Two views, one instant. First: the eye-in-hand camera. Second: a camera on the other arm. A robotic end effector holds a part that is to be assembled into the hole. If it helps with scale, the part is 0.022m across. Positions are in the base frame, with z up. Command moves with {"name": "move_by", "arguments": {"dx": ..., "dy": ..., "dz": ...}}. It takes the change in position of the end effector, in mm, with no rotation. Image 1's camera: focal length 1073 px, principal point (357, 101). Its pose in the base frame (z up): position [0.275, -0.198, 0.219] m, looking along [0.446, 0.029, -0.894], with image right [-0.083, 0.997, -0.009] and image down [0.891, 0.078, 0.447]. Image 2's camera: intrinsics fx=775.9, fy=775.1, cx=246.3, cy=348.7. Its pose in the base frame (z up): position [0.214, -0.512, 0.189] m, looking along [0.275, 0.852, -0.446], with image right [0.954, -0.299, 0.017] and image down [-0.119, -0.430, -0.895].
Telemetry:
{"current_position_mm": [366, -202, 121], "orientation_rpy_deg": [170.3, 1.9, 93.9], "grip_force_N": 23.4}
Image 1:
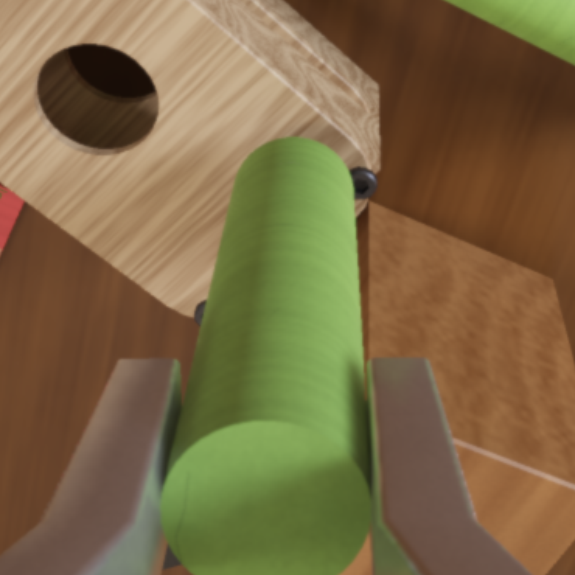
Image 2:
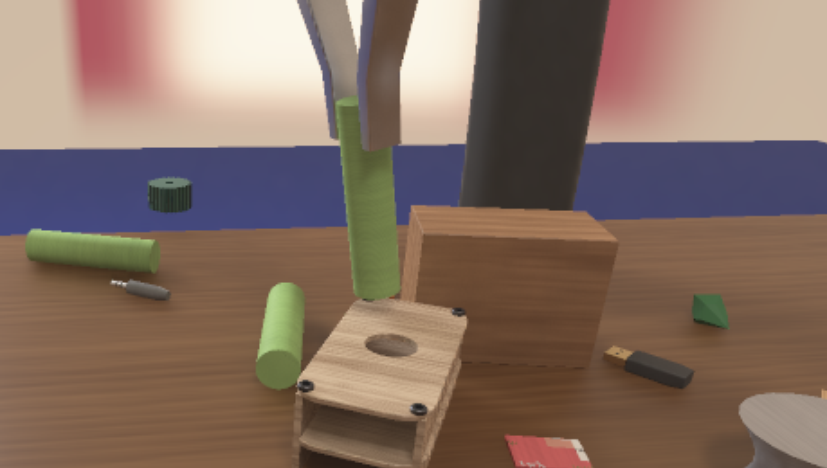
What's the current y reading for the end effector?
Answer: -202 mm

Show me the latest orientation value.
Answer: [170.3, 1.9, 93.9]
